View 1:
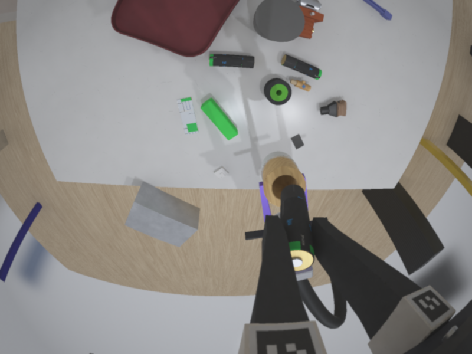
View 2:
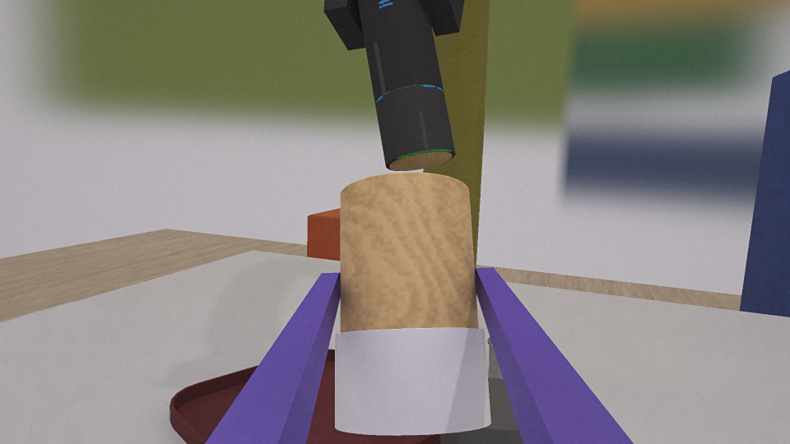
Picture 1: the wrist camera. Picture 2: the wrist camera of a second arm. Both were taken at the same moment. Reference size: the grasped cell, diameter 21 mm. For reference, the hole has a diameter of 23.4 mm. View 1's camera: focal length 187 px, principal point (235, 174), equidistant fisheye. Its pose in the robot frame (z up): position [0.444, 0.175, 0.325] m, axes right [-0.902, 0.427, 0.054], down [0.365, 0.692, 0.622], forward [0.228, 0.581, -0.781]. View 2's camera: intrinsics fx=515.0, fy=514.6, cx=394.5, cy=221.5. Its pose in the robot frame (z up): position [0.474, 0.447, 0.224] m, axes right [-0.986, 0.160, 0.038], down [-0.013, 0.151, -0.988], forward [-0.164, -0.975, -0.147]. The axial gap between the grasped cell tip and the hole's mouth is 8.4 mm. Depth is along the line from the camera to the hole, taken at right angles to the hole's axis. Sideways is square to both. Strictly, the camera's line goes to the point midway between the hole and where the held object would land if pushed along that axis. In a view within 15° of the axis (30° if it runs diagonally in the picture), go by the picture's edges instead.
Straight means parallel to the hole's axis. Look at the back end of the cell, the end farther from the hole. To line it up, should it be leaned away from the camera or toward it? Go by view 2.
Away

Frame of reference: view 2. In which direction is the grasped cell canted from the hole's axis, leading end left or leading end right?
right

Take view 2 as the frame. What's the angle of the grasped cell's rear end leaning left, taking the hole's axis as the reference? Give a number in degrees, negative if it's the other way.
8

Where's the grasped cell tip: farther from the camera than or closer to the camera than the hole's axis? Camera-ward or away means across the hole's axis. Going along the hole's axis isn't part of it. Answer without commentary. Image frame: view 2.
closer

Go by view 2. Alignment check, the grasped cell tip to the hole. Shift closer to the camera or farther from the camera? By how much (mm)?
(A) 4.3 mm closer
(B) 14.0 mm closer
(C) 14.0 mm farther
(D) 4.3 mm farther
D
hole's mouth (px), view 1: (285, 187)
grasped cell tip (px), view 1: (292, 195)
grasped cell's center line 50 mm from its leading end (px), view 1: (295, 236)
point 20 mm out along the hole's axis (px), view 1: (288, 197)
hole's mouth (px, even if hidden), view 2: (404, 194)
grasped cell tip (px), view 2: (420, 161)
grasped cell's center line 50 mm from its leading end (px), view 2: (393, 6)
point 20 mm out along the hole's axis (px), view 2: (402, 132)
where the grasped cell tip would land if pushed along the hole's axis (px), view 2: (422, 188)
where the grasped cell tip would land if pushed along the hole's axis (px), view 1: (291, 191)

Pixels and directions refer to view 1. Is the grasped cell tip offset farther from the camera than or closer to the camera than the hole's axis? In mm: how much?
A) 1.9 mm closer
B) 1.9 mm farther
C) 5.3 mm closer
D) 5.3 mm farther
D
